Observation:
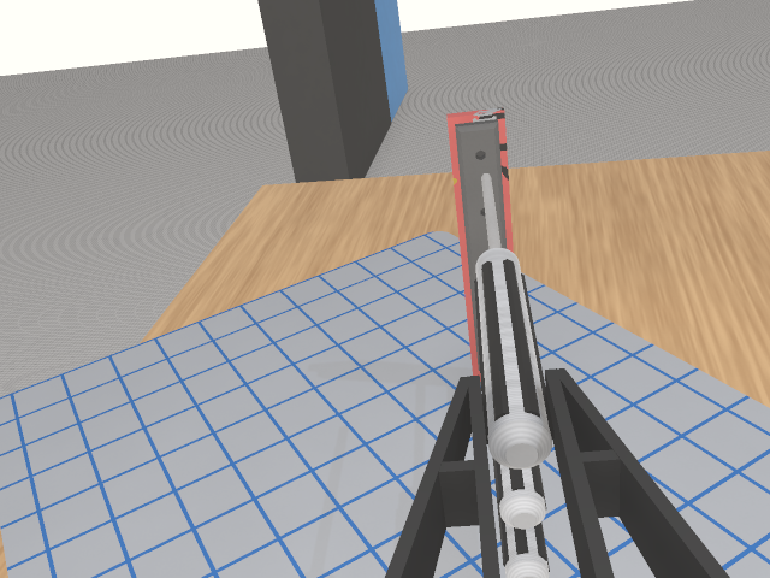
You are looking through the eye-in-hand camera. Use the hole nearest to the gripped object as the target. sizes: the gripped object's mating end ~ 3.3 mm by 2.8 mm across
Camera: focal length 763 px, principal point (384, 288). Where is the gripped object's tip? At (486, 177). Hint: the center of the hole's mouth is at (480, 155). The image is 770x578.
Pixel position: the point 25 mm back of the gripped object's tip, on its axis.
(489, 206)
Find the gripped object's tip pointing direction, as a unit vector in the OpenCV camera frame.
[0.07, -0.48, 0.87]
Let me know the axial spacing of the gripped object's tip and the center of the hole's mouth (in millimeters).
29
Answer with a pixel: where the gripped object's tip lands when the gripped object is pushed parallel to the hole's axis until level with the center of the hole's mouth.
(481, 147)
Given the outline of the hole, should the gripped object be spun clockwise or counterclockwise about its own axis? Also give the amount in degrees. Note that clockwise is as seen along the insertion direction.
Unclear from this view: somewhere between 41.0° clockwise and 8.0° clockwise. I'd look again from closer, or from another side.
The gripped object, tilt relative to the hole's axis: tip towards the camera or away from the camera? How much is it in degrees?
1.1° away
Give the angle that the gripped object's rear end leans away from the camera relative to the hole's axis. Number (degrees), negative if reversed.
-1.1
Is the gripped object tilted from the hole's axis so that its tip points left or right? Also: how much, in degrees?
0.7° right
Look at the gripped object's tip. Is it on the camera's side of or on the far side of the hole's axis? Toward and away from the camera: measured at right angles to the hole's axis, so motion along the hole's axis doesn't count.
camera's side
